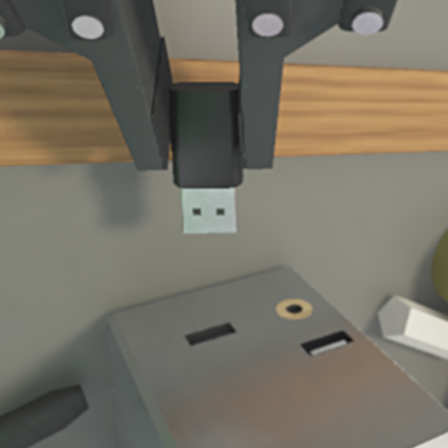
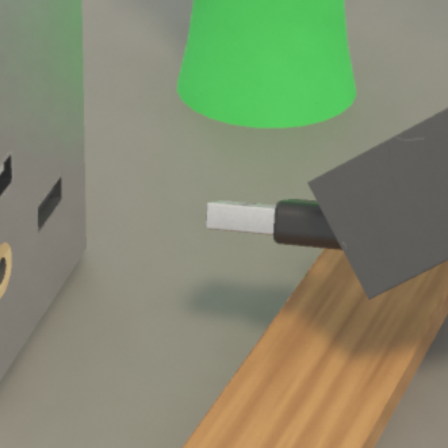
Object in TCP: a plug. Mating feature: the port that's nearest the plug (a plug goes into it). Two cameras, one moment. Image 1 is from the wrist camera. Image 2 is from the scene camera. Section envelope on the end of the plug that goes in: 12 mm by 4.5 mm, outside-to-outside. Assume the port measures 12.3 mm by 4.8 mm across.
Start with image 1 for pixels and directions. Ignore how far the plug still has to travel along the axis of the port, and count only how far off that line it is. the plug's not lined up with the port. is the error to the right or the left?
to the right
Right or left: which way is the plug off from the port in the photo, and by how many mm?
Right, 1.0 mm
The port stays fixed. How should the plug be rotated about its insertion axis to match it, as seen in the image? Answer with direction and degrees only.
counterclockwise 27 degrees
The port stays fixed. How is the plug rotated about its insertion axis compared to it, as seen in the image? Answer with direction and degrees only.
clockwise 27 degrees
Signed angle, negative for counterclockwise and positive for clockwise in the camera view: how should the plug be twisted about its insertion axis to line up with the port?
-27°
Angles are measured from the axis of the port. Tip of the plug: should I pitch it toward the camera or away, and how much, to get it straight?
Toward, 3°
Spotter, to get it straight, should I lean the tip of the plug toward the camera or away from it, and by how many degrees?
Toward the camera, 3°
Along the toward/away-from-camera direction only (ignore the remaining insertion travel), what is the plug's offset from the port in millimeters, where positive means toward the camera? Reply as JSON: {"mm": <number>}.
{"mm": 2.7}
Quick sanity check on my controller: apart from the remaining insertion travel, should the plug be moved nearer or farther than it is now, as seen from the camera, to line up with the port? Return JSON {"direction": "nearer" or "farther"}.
{"direction": "farther"}
